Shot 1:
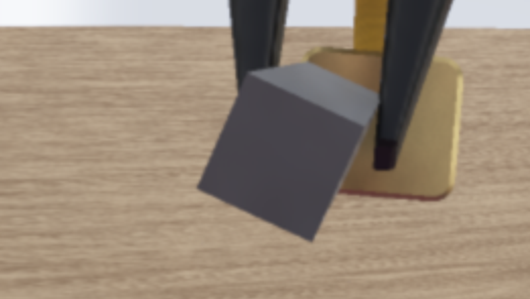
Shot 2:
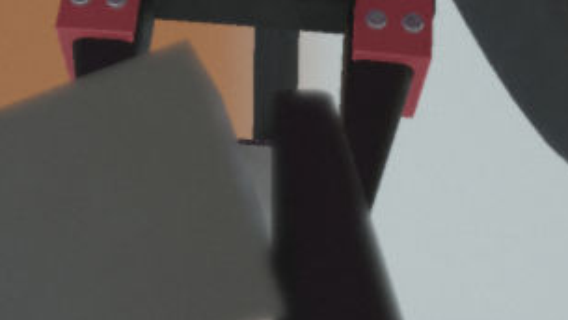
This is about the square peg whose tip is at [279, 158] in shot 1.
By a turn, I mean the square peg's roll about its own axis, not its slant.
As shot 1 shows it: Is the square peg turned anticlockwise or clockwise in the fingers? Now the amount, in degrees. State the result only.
19° clockwise
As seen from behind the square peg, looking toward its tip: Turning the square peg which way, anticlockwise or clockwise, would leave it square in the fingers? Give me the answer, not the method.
clockwise
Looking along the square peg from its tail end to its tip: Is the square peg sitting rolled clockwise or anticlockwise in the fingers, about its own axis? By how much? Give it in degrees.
19° anticlockwise
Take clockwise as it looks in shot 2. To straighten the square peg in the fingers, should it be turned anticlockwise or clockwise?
clockwise
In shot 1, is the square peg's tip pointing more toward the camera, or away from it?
toward
